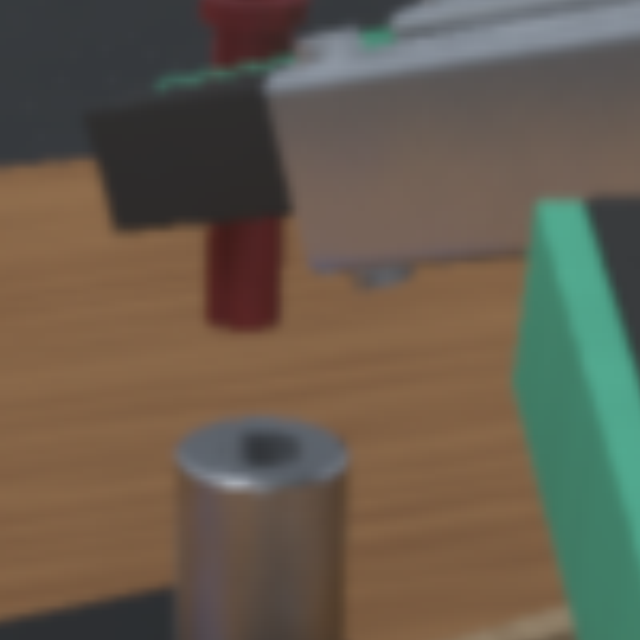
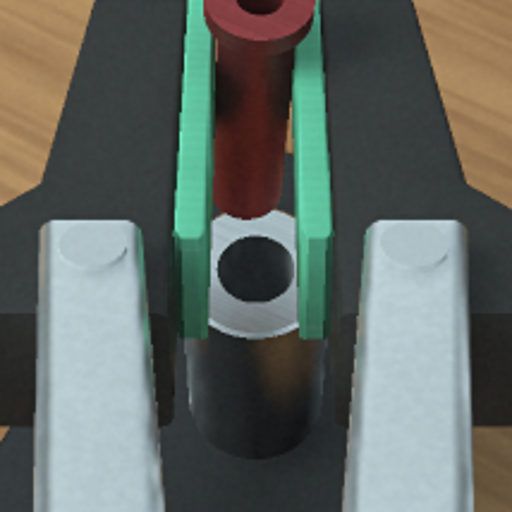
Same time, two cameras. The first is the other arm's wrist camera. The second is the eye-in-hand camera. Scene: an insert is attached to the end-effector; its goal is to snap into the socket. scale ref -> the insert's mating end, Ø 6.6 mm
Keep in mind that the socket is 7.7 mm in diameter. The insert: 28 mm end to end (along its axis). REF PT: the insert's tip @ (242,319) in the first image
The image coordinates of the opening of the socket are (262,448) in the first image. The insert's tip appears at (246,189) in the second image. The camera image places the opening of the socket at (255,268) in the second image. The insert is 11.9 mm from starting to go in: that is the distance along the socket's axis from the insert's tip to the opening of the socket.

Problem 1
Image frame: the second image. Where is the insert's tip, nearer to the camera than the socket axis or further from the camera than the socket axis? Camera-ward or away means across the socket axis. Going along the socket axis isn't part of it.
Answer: Further

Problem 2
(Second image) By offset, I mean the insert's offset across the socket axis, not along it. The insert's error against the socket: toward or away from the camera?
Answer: Away

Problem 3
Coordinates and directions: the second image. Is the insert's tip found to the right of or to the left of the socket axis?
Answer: Left

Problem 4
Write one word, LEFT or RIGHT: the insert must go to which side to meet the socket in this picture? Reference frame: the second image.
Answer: RIGHT
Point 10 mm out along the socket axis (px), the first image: (263,340)
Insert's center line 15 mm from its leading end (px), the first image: (248,149)
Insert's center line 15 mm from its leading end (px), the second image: (252,94)
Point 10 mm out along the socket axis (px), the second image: (256,214)
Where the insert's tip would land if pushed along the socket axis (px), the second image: (246,255)
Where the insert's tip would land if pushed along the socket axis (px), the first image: (241,447)
